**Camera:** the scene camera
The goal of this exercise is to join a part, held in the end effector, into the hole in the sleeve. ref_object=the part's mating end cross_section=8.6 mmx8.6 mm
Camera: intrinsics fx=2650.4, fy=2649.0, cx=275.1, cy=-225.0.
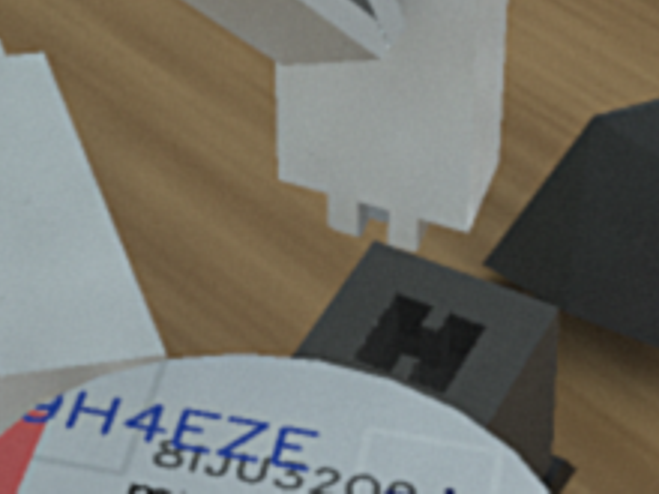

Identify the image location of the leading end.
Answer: (388, 211)
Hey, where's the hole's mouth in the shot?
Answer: (420, 341)
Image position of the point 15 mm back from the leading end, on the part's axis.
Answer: (389, 98)
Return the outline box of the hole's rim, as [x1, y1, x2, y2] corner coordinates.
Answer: [354, 295, 485, 389]
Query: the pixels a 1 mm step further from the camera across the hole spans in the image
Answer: 7.6
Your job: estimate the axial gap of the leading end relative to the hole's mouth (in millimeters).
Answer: 21 mm
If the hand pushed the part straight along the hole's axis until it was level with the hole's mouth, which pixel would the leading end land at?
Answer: (389, 370)
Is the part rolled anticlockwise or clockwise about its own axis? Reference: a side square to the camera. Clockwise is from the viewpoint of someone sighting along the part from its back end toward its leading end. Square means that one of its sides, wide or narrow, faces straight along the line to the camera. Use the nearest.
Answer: Clockwise
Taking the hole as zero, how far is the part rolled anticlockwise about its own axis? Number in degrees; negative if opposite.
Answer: +7.4
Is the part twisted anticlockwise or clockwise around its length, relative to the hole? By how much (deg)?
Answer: Anticlockwise, 7.4°
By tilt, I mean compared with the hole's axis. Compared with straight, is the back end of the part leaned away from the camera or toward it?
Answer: Toward the camera
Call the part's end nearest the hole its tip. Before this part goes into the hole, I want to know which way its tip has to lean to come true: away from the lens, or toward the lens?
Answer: Toward the lens
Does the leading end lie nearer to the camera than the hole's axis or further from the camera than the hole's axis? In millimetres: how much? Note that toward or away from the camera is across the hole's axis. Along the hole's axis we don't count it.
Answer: Nearer, 4 mm
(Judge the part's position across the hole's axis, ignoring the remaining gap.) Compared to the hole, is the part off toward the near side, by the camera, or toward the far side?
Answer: Toward the near side, 4 mm.
